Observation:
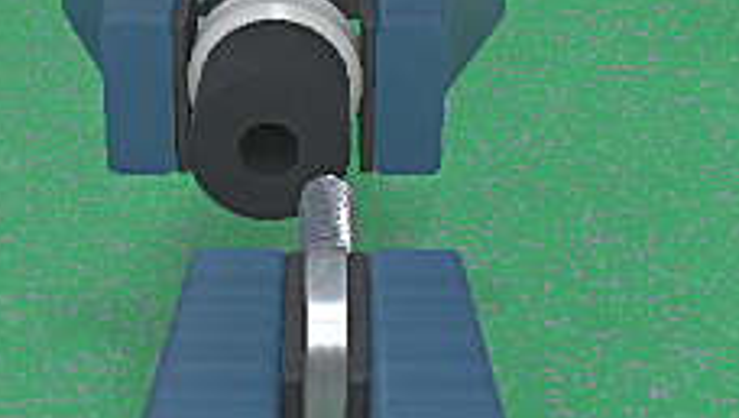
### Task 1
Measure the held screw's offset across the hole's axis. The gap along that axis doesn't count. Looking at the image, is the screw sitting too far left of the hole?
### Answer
No
